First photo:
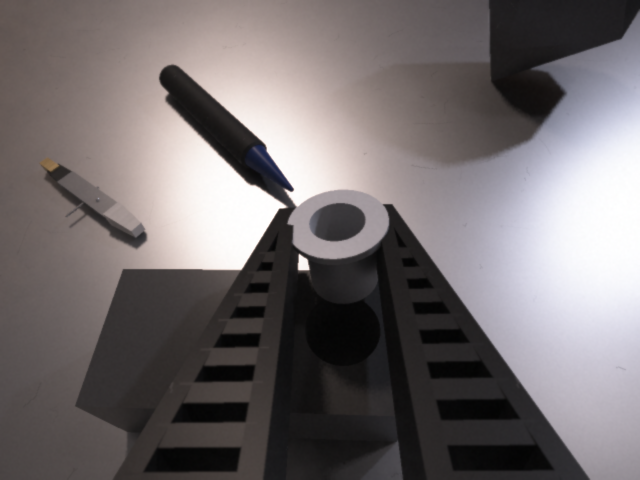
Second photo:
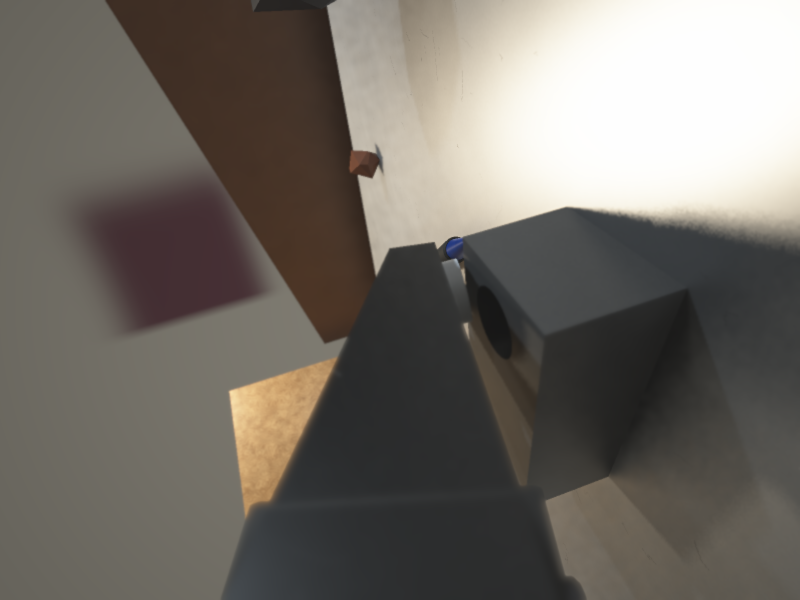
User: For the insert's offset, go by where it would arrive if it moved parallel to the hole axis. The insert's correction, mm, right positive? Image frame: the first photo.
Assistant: -0.7 mm
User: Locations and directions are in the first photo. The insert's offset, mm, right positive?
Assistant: 0.7 mm
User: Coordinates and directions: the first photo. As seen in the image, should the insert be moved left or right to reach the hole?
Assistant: Left
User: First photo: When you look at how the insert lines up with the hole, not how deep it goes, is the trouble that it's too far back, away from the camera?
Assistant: Yes
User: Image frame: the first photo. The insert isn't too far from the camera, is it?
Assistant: Yes, it is.
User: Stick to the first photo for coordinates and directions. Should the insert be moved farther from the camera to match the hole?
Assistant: No
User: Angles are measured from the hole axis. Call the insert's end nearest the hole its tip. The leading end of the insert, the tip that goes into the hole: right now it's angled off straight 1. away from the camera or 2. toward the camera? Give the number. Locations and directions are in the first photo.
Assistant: 2
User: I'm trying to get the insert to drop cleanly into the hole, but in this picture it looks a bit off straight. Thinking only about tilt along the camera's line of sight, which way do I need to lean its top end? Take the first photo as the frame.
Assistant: Toward the camera
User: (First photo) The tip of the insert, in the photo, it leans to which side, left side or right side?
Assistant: right
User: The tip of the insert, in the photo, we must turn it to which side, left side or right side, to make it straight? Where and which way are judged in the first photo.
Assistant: left
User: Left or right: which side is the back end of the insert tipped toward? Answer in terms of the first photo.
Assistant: Left
